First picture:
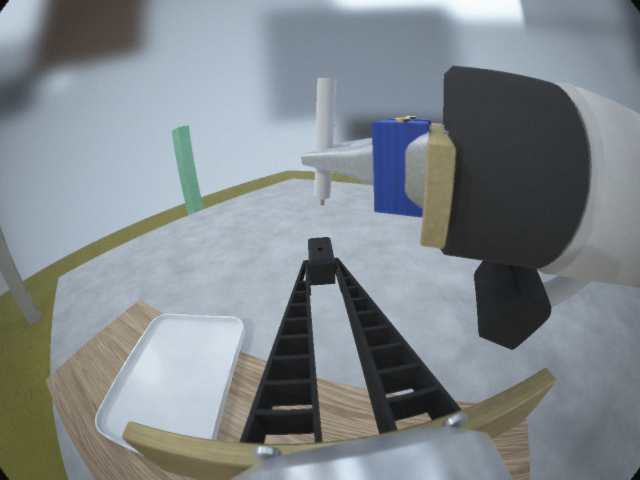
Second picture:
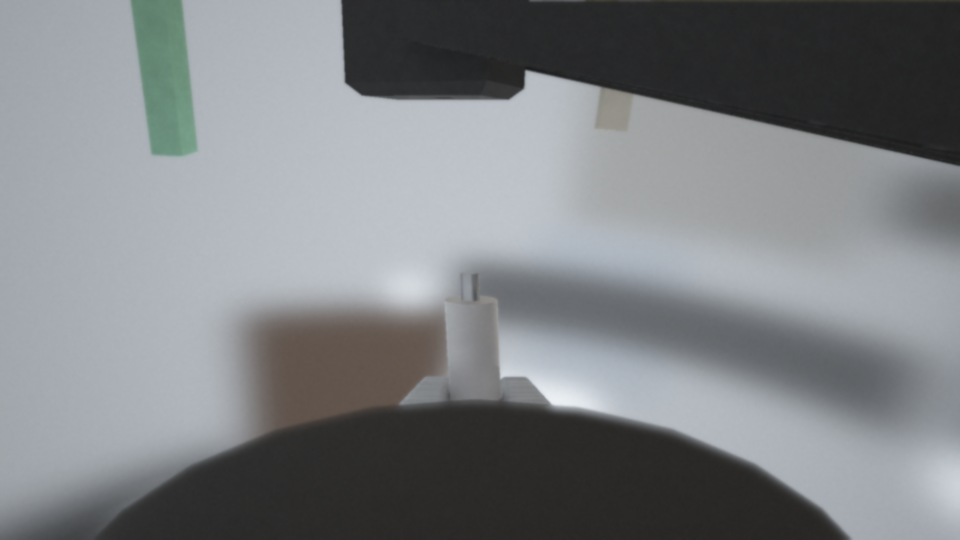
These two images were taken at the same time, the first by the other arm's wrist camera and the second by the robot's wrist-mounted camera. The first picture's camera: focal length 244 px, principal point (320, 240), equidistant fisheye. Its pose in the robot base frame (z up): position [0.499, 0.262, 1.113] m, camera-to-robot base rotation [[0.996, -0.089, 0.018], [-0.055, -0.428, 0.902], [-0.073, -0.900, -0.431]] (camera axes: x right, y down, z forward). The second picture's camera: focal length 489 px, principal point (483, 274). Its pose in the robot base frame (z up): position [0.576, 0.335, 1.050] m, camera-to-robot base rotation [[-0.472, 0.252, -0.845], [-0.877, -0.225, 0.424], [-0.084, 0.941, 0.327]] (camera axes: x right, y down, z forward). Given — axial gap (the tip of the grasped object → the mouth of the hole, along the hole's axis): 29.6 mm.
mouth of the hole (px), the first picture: (320, 249)
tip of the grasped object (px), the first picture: (322, 203)
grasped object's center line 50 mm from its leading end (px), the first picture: (326, 96)
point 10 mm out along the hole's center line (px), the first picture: (319, 233)
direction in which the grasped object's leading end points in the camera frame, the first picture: [-0.03, 0.81, 0.59]
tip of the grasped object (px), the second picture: (469, 272)
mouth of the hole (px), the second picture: (444, 98)
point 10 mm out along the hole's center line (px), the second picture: (443, 157)
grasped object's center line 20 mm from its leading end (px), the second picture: (474, 379)
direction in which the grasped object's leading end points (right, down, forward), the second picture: [-0.04, -0.99, -0.16]
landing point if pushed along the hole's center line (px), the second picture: (473, 97)
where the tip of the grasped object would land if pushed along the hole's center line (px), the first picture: (324, 255)
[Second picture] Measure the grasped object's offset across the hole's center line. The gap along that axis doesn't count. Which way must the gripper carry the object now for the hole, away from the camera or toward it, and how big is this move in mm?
Away from the camera, 5.1 mm.
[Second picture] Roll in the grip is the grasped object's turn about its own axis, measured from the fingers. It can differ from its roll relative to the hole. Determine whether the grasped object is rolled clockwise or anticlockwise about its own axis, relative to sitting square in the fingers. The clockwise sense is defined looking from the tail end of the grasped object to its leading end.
anticlockwise
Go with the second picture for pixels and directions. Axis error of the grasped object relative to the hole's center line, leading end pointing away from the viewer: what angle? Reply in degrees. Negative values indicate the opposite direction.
7
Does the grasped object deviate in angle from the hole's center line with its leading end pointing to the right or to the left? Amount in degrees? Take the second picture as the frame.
left, 4°
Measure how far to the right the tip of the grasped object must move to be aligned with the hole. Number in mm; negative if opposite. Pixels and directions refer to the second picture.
-4.9
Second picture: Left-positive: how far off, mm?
-4.9 mm
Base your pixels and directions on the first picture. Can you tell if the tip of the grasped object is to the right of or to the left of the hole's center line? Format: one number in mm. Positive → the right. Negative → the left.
2.1
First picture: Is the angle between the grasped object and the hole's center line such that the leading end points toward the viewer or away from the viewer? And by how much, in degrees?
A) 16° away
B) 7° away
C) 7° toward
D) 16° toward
B
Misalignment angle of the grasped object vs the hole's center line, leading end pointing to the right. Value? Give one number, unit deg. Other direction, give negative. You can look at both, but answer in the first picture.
-4
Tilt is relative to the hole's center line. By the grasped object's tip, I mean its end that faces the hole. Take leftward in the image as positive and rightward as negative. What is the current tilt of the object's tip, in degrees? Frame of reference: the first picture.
4°
